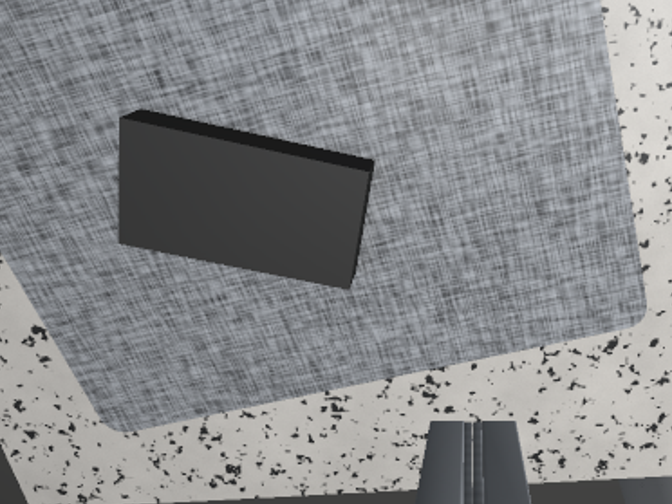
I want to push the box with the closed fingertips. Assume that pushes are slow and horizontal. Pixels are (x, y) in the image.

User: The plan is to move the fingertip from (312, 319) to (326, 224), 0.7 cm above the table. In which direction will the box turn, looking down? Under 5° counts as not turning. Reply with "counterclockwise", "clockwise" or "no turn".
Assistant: counterclockwise

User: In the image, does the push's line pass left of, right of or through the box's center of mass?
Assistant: Right of it

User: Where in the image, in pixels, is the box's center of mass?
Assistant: (247, 201)

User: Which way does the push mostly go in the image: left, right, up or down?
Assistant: up
